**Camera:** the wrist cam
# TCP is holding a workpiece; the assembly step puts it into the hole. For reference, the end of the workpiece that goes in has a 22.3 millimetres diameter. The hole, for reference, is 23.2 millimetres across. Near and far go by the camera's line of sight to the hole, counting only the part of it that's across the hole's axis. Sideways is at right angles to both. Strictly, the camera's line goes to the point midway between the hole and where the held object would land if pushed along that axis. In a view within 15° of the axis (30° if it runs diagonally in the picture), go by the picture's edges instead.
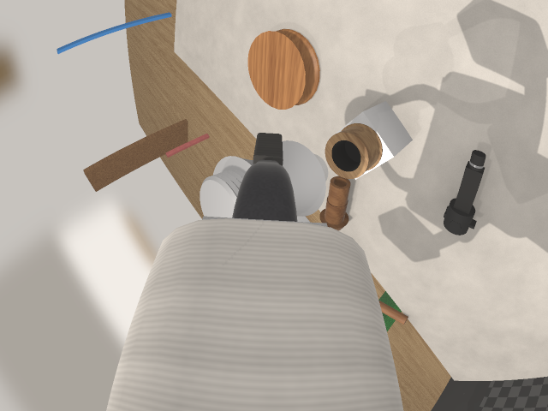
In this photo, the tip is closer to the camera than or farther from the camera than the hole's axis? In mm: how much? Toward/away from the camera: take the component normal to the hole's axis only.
8 mm farther
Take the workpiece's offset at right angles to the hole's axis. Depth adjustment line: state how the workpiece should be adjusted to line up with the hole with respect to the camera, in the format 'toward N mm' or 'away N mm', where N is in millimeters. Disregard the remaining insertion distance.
toward 8 mm
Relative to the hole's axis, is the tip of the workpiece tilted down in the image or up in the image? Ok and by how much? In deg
5 degrees down
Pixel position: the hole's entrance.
(345, 156)
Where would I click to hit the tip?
(314, 170)
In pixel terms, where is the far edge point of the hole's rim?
(334, 163)
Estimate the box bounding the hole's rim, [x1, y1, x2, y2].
[331, 140, 360, 171]
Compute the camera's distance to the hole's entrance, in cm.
18.4 cm
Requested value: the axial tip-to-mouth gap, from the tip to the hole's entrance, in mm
28
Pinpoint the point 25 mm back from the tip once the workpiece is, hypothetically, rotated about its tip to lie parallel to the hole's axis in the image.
(290, 184)
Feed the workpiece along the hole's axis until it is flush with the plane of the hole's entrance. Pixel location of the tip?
(335, 157)
